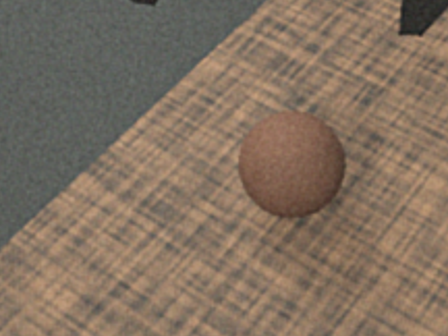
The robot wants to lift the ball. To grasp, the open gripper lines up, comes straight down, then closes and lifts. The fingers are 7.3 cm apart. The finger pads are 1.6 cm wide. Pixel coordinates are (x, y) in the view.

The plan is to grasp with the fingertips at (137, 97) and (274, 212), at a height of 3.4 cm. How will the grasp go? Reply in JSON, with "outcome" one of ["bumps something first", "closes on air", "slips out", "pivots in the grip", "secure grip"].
{"outcome": "closes on air"}
